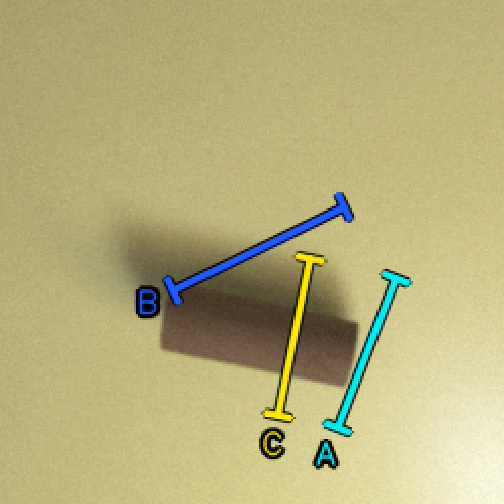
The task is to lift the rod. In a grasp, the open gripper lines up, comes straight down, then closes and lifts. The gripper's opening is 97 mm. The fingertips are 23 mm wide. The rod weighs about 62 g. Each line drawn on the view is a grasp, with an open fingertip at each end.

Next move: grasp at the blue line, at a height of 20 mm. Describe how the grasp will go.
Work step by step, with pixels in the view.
Open fingertips: (173, 290) and (344, 207)
Way in: a finger hits the rod at (160, 329).
Answer: A finger hits the rod on the way in.
